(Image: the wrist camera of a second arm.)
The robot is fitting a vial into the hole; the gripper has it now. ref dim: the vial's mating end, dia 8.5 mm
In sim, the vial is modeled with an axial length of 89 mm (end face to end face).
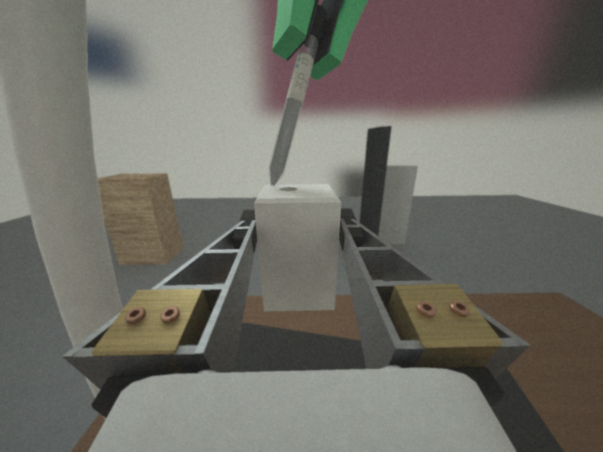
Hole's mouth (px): (288, 189)
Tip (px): (272, 186)
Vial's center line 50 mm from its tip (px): (297, 90)
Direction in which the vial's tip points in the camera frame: [-0.26, 0.96, 0.04]
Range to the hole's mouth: 11.7 cm
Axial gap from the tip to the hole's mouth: 1.2 mm
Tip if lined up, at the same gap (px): (288, 186)
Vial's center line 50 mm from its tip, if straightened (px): (265, 71)
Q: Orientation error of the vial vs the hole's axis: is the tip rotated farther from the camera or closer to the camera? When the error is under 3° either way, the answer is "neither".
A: Closer
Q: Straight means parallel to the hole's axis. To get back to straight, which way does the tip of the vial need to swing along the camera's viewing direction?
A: Away from the camera
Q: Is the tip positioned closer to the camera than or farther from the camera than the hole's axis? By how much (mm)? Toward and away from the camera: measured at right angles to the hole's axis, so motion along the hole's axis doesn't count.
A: Farther, 1.9 mm
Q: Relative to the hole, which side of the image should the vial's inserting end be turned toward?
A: Right
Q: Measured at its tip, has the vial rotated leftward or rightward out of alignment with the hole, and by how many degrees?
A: Leftward, 17.4°
